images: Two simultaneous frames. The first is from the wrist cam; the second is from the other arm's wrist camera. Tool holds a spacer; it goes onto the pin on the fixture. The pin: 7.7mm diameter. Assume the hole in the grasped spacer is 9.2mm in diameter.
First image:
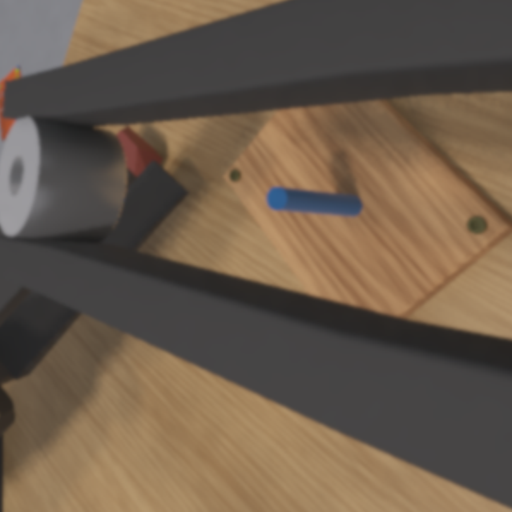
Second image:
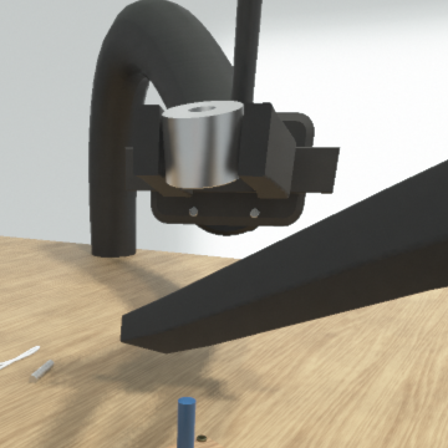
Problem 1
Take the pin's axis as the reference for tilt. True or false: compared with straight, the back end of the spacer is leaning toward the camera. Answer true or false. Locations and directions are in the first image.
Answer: false

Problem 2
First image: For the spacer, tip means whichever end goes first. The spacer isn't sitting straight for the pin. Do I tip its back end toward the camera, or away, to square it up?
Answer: Toward

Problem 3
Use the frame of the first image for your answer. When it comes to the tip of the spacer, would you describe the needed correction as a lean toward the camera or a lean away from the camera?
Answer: Away

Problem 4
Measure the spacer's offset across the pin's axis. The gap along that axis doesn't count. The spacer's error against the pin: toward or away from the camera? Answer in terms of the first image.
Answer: Toward

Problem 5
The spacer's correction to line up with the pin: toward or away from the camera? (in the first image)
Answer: Away

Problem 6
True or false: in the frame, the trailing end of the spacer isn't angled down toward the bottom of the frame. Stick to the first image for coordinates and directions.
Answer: True

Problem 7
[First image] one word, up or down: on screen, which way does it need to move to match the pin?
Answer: up

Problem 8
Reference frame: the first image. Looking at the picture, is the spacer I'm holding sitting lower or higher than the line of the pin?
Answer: lower
